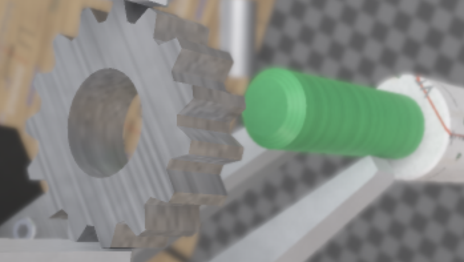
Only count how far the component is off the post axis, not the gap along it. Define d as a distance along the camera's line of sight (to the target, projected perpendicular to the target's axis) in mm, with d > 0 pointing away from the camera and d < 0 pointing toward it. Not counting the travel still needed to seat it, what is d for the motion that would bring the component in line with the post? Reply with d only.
3.3

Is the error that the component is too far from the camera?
No

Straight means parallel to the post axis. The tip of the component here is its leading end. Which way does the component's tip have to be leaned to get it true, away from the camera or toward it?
Away

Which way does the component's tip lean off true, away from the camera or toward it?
Toward

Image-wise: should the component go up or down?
Up

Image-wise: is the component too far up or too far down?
Too far down

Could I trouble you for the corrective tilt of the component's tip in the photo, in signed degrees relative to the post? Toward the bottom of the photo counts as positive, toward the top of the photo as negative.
-2°
